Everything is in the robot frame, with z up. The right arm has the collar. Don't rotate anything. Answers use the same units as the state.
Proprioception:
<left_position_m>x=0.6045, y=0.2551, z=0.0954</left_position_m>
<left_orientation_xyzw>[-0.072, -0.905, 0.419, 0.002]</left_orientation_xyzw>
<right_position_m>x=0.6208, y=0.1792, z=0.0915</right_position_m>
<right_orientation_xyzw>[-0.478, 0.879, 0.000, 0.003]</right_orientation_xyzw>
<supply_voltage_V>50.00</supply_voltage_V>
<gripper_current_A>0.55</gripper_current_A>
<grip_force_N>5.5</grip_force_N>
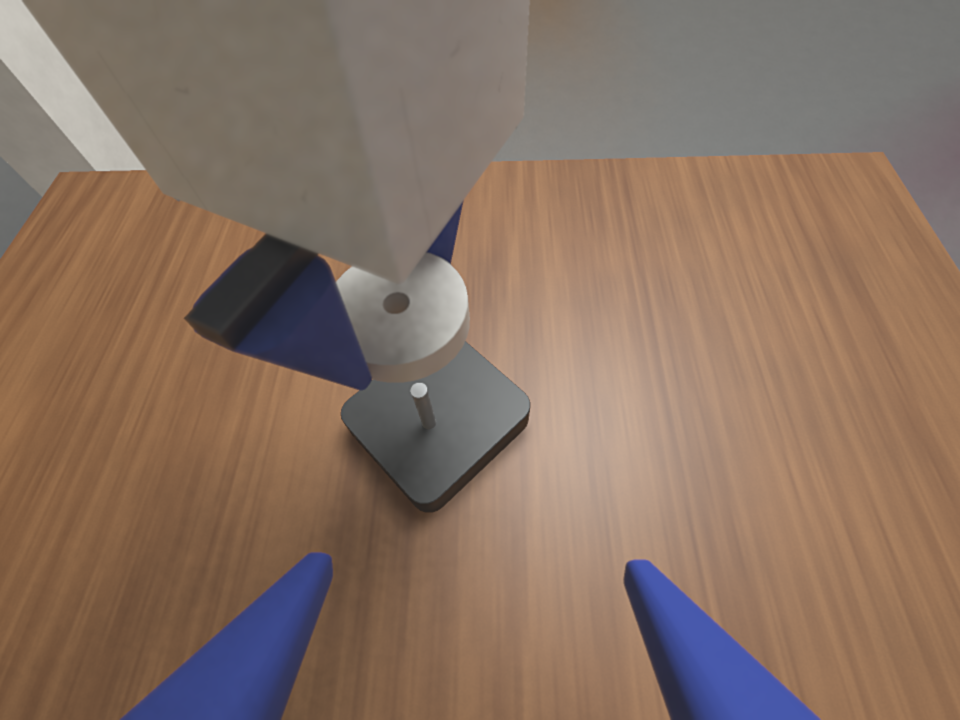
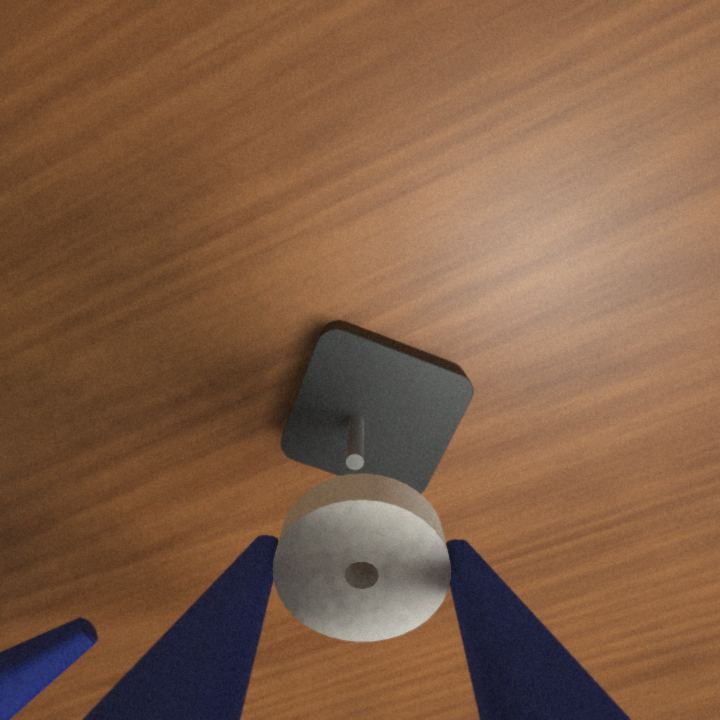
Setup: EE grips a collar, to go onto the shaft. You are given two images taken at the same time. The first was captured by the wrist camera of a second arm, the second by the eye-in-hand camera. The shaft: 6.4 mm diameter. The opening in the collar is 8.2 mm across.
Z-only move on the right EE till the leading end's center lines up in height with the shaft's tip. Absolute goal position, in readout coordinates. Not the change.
x=0.6208, y=0.1792, z=0.0508
